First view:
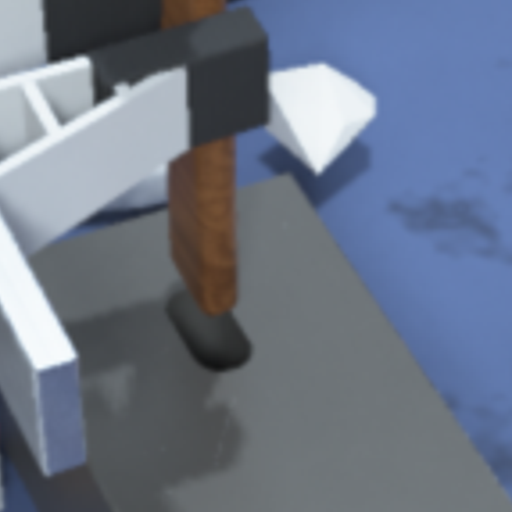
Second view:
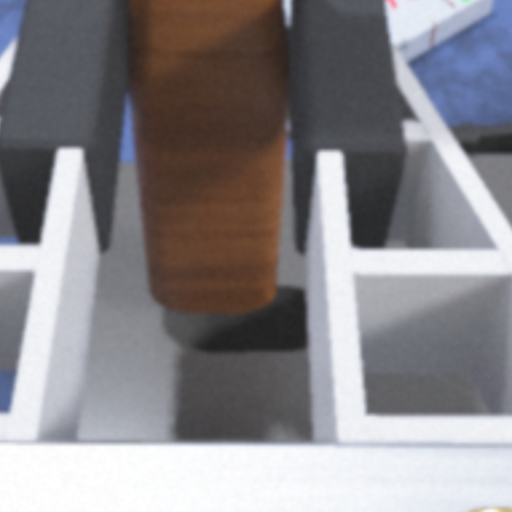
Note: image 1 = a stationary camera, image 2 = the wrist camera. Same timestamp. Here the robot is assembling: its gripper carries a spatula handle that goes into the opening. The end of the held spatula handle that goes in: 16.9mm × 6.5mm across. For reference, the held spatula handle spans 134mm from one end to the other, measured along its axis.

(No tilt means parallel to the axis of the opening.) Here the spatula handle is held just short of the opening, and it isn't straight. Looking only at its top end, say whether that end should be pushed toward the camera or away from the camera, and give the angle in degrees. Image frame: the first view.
Away from the camera, 2°

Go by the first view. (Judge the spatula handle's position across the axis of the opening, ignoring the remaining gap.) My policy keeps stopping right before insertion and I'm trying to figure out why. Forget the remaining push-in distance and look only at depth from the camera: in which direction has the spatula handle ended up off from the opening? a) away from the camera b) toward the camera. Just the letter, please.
a
